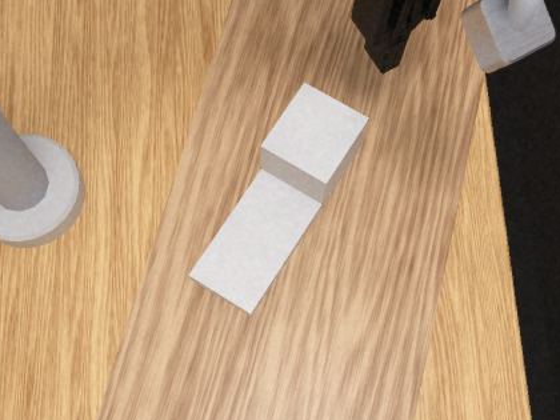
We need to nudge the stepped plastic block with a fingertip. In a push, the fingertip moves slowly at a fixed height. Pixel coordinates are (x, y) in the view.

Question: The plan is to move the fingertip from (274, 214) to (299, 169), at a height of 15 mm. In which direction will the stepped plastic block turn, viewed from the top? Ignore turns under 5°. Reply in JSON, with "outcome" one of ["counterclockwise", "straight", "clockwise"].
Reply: {"outcome": "straight"}
